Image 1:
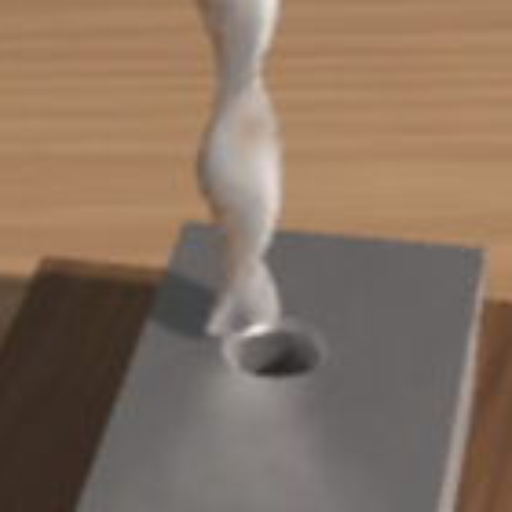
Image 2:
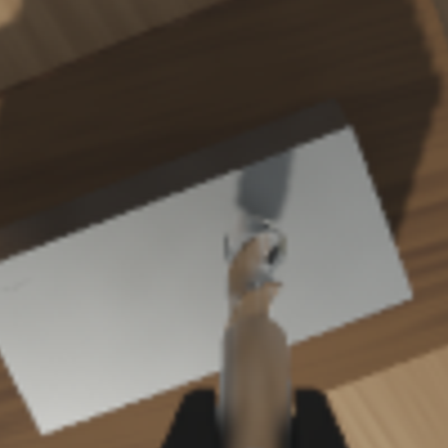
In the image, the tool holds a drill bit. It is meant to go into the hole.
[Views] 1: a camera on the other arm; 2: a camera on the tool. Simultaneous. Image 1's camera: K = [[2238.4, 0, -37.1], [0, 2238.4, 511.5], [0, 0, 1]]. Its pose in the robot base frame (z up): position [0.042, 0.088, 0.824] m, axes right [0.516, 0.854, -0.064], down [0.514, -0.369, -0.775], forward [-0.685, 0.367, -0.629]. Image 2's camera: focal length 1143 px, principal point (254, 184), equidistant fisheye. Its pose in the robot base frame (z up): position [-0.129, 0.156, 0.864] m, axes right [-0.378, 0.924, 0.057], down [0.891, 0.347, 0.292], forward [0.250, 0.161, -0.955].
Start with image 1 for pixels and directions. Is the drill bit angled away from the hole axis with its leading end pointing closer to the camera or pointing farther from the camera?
farther
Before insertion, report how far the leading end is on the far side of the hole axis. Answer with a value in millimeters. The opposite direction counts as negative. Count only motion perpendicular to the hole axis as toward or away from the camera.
1
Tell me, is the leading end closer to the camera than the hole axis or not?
no
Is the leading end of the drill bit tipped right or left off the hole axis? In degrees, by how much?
right, 2 degrees
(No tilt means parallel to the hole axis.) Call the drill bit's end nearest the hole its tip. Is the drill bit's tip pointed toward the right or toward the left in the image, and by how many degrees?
Toward the right, 2°
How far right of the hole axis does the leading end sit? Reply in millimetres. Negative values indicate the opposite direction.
-3
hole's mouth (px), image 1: (274, 346)
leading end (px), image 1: (242, 319)
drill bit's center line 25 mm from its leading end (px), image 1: (236, 60)
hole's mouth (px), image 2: (255, 248)
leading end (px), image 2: (254, 231)
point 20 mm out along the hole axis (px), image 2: (264, 303)
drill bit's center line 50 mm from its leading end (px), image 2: (254, 400)
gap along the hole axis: 2 mm
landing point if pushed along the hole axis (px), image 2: (254, 227)
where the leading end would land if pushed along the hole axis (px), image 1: (242, 336)
